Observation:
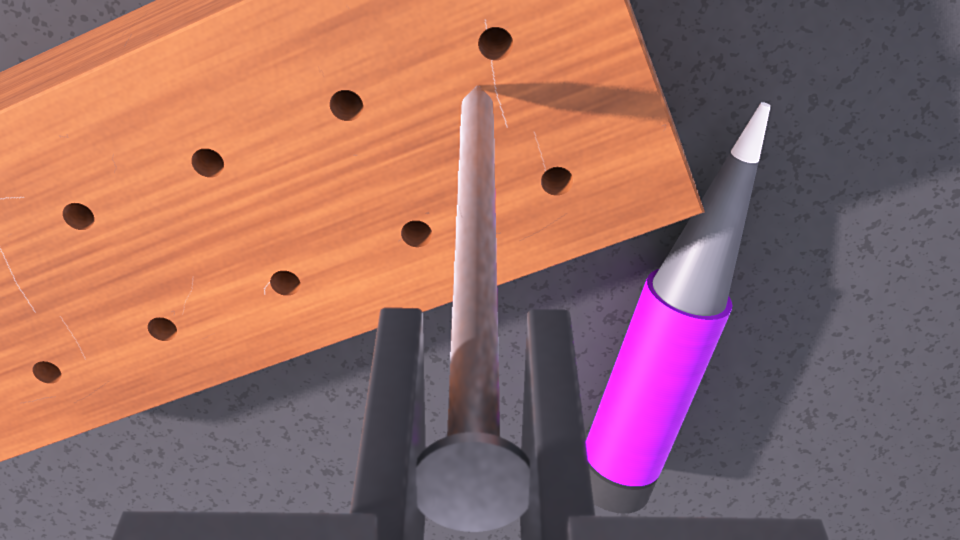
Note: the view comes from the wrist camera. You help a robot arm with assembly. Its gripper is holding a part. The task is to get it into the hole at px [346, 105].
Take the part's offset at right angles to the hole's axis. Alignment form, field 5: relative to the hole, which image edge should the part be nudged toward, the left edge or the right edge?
Left edge
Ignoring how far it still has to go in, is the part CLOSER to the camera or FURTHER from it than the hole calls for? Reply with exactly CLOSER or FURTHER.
CLOSER
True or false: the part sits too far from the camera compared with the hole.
False
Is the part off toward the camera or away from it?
toward
